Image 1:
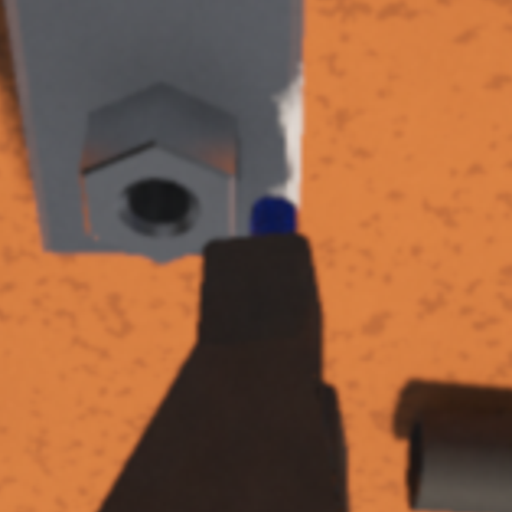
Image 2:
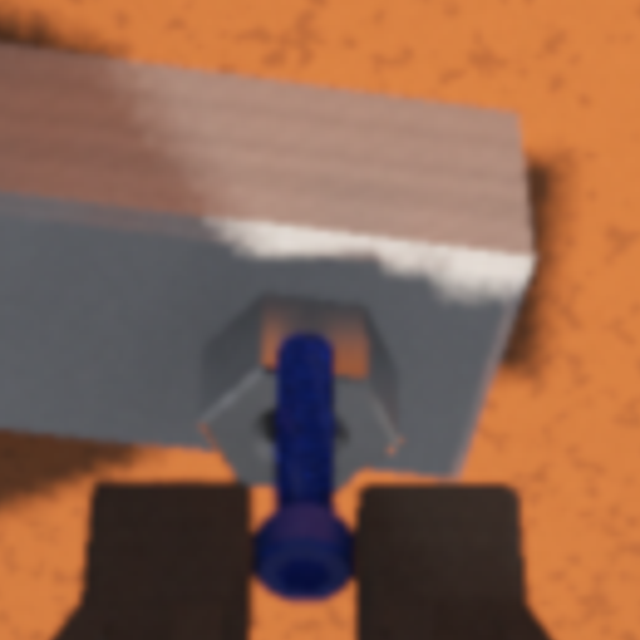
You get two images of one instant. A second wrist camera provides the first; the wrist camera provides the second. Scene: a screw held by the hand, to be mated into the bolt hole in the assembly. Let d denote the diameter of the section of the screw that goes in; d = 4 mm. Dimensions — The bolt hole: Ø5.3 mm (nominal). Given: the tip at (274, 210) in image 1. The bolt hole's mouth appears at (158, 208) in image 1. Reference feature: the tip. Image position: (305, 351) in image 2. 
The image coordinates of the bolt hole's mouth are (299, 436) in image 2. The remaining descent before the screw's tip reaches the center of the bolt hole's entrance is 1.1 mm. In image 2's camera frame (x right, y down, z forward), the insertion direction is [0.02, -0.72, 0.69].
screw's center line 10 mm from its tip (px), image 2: (304, 462)
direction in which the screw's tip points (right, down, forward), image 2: [0.02, -0.72, 0.70]
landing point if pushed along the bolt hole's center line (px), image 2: (305, 339)
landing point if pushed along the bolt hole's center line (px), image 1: (274, 201)
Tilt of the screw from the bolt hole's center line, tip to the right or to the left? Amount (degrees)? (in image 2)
0°
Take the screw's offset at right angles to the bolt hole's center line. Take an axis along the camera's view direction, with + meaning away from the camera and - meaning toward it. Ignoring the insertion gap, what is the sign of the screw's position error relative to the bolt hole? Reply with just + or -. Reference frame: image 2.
-
